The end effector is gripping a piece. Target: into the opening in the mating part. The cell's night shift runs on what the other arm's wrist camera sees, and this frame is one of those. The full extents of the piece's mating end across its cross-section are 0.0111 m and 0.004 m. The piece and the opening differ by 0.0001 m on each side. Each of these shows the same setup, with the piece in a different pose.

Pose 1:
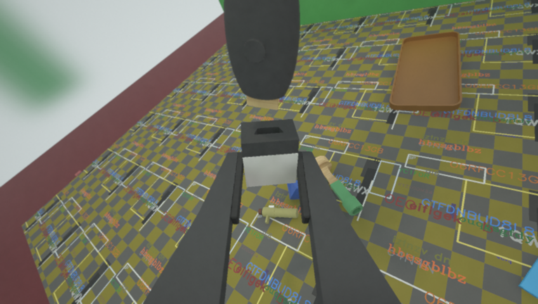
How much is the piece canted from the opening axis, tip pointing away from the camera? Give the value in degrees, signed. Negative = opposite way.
9
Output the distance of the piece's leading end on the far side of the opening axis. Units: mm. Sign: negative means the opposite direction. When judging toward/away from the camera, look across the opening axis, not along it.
-1
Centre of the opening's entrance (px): (268, 130)
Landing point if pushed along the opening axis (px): (265, 132)

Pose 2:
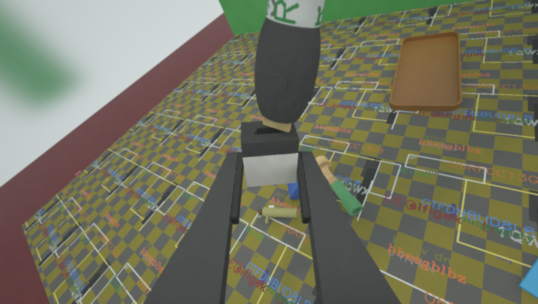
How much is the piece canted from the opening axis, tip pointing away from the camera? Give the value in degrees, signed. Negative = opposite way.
6
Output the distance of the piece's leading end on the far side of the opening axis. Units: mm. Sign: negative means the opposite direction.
2
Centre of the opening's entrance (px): (268, 130)
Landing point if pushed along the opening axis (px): (277, 127)

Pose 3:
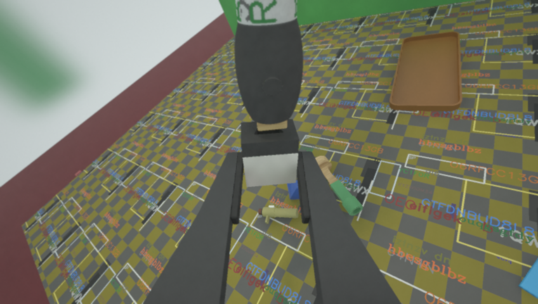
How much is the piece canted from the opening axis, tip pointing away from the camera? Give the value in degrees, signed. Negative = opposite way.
9
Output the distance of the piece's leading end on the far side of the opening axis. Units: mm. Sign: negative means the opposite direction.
0
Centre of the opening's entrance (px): (268, 130)
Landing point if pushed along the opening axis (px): (272, 130)
